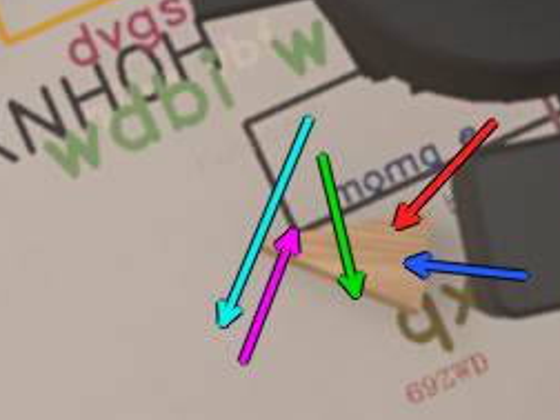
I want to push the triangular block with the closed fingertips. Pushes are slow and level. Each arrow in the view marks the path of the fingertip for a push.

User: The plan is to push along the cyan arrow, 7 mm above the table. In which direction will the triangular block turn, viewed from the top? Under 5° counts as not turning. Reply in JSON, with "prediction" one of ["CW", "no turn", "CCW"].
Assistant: {"prediction": "CCW"}
